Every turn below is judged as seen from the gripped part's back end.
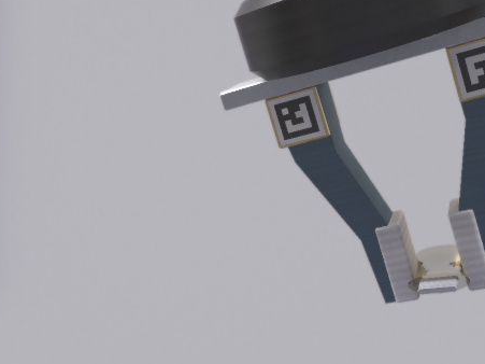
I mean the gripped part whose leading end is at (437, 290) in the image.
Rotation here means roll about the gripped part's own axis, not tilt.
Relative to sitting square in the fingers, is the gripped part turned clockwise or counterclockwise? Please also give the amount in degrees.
5 deg counterclockwise
